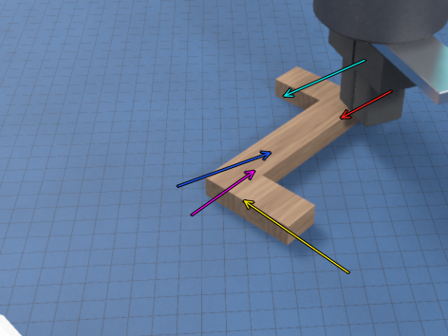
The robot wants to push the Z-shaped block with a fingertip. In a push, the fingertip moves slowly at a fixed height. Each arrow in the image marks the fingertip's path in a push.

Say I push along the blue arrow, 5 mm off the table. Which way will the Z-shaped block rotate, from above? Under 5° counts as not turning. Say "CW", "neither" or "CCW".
CCW
